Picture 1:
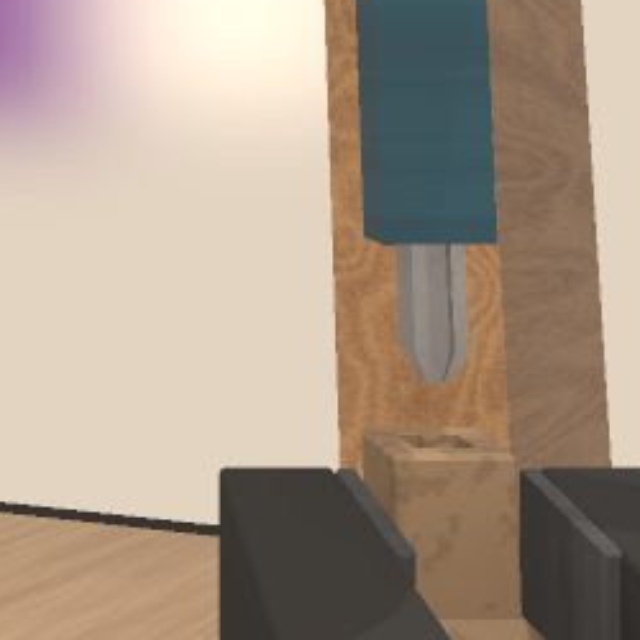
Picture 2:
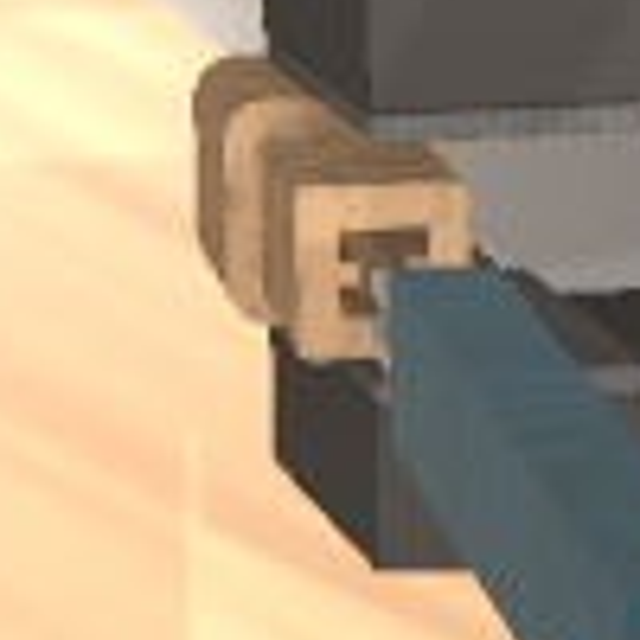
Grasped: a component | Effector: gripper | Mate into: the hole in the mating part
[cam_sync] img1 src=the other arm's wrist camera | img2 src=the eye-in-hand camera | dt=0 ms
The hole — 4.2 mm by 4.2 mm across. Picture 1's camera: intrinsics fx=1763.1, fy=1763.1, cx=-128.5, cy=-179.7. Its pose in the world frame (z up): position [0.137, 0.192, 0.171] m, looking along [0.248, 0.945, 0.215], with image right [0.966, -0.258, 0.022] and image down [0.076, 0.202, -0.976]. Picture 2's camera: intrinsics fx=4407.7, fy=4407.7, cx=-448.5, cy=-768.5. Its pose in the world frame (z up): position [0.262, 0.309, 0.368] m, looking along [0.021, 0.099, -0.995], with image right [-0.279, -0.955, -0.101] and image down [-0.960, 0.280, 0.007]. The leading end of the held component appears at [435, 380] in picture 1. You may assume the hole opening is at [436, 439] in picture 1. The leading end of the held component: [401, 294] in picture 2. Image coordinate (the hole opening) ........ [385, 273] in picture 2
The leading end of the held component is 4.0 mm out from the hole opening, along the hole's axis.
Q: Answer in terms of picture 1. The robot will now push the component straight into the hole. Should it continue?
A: Yes. It's lined up and straight, so push it straight in.
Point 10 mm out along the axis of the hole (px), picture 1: [431, 291]
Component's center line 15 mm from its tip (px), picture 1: [426, 161]
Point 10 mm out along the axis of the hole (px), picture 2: [427, 332]
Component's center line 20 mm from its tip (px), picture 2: [494, 425]
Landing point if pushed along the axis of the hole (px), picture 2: [385, 272]
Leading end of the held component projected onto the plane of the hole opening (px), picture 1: [437, 439]

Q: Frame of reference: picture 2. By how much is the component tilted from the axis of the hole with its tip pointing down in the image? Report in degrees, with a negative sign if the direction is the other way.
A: -0.3
